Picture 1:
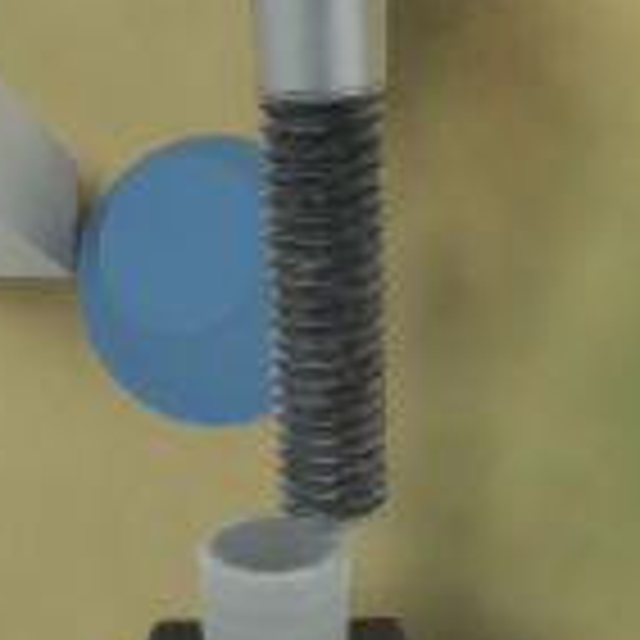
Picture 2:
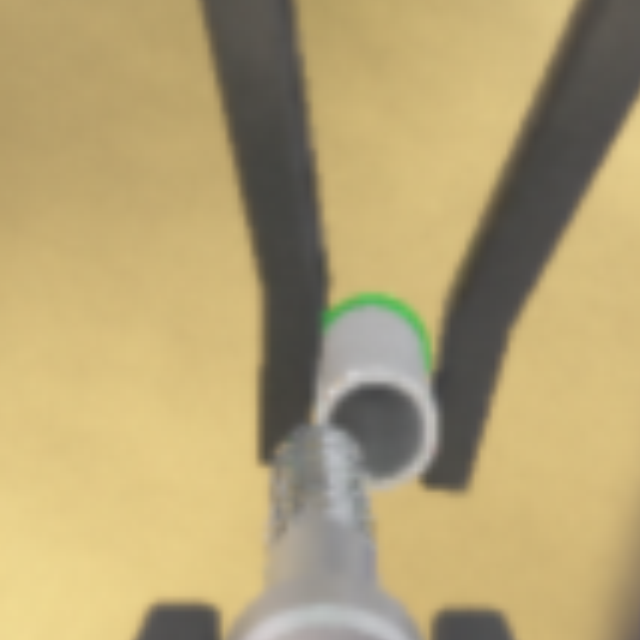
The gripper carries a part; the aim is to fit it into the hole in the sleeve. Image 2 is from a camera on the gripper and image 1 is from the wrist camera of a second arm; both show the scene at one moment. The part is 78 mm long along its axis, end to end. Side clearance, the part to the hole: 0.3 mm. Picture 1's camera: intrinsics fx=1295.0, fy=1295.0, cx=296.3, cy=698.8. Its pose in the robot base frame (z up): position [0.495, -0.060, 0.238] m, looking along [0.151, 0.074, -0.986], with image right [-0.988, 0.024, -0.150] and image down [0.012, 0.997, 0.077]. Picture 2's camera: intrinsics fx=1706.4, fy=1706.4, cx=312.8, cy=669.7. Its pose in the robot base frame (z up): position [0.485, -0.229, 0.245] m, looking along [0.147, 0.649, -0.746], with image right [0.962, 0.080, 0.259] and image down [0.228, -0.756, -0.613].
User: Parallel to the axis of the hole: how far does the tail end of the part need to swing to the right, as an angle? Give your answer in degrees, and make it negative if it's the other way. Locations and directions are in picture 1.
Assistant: 2
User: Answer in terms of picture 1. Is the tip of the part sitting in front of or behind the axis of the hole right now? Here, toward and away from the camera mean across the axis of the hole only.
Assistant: behind
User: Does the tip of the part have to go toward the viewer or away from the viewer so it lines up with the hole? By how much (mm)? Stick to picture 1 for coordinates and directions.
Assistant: 5.6 mm toward
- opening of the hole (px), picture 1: (273, 543)
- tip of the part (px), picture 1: (333, 507)
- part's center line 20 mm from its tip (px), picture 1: (327, 318)
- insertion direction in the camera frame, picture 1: [0.02, 0.84, 0.54]
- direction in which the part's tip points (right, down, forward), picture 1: [0.04, 0.85, 0.53]
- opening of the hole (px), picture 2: (375, 431)
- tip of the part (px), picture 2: (318, 469)
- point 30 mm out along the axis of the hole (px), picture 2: (378, 494)
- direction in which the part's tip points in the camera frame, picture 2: [-0.01, -0.37, 0.93]
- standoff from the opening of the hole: 1.5 mm
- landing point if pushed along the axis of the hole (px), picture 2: (318, 466)
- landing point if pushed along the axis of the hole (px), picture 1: (333, 520)
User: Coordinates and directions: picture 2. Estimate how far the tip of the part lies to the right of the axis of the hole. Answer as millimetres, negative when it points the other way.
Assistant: -7.1
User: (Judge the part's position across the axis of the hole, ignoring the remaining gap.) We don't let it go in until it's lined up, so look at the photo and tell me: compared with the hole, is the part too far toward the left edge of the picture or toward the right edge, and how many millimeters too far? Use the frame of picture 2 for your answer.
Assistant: Toward the left edge, 7.1 mm
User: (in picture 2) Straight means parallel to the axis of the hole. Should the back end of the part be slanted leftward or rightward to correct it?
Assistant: It should be slanted leftward.
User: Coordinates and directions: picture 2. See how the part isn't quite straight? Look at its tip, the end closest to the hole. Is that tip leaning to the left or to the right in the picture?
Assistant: Left
